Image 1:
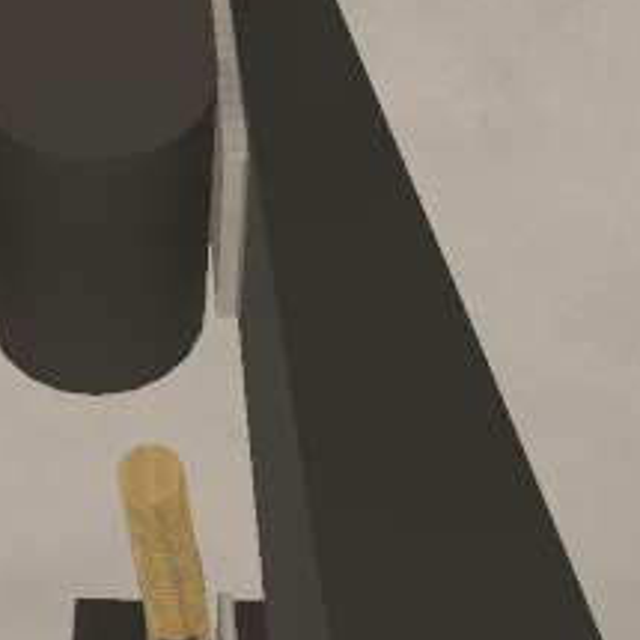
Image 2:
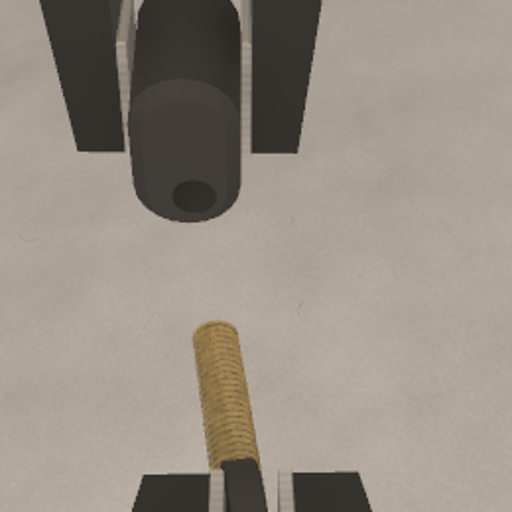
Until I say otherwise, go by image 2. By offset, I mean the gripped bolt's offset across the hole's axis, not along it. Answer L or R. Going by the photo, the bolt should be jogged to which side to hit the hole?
L
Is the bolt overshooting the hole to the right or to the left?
right
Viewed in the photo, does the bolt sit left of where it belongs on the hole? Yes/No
No
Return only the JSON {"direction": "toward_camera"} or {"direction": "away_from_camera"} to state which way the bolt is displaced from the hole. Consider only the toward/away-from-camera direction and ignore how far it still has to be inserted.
{"direction": "toward_camera"}
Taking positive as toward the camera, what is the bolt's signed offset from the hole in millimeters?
+4.7 mm
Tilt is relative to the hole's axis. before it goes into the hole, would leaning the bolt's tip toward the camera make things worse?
no
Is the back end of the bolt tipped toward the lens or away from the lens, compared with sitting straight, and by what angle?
Toward the lens, 2°
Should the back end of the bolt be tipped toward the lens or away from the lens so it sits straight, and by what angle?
Away from the lens, 2°
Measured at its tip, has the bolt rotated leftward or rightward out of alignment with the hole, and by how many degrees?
Leftward, 7°
